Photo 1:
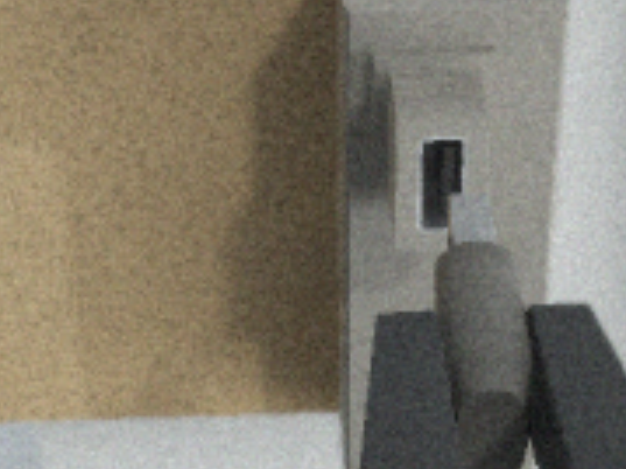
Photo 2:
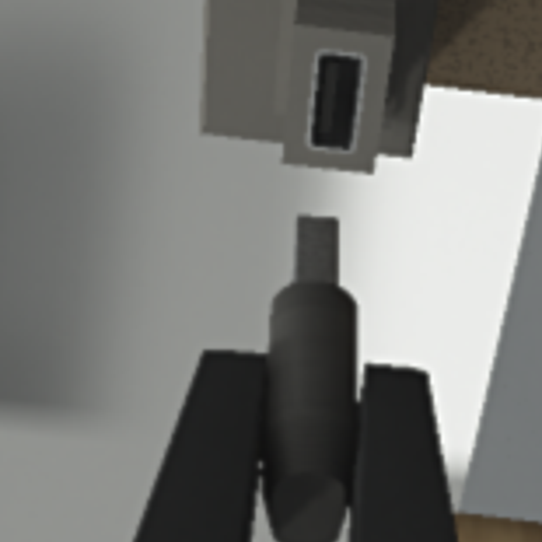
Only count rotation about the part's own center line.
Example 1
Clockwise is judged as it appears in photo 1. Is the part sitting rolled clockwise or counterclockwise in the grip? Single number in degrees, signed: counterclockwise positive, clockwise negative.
0
